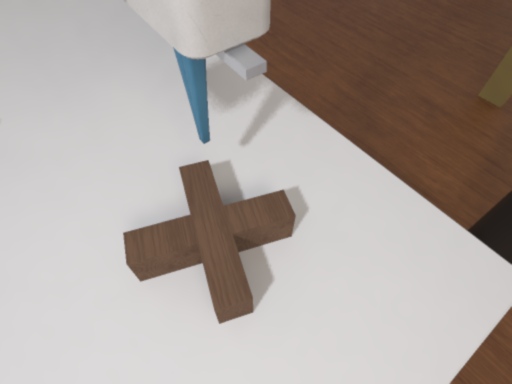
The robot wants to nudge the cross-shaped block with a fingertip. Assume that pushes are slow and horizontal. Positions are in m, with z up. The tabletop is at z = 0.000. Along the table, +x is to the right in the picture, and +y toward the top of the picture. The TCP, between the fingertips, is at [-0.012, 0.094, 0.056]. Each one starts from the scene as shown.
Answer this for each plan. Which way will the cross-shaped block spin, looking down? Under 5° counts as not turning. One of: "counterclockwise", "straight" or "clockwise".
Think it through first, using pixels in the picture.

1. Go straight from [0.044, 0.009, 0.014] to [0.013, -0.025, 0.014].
Center of mass: [213, 234]
Path: [282, 272] to [235, 322]
Looking along the push, its line passes 0.056 m left of the center of mass.
Pushing on the left turns it clockwise.
Answer: clockwise

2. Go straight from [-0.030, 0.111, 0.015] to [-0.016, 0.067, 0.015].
Center of mass: [213, 234]
Path: [192, 159] to [203, 201]
The line of the push goes through the center of mass.
That leaves almost no lever to turn it.
Answer: straight
